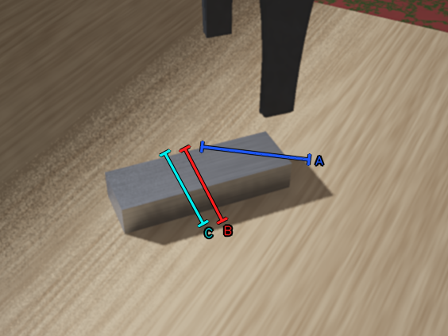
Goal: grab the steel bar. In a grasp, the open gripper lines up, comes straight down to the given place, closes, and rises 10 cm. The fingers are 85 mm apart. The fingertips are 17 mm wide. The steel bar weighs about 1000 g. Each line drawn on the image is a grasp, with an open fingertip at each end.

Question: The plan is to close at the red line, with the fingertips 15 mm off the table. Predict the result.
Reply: It's held firmly, and lifts cleanly.
